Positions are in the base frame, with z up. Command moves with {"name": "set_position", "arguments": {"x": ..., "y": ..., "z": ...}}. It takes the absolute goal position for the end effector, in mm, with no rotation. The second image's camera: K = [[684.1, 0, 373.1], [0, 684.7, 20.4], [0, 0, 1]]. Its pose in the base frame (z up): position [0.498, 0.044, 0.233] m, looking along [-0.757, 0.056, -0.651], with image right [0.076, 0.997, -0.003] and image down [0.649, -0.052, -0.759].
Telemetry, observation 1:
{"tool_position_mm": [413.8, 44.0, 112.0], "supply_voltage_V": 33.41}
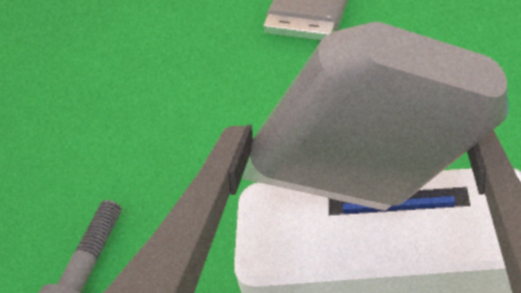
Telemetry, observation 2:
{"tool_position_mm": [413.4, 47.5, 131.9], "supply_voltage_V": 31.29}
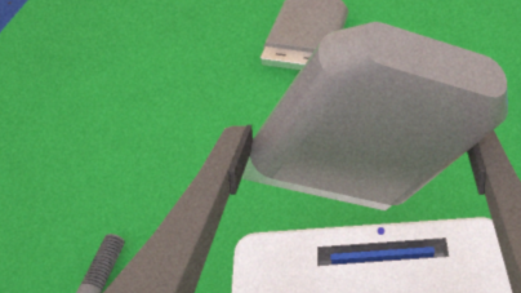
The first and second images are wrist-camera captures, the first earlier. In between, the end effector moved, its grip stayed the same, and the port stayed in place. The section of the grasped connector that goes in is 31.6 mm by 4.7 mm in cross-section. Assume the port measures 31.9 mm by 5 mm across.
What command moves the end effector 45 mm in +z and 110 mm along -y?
{"name": "set_position", "arguments": {"x": 413.4, "y": -62.5, "z": 176.9}}
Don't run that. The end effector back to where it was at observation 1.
{"name": "set_position", "arguments": {"x": 413.8, "y": 44.0, "z": 112.0}}
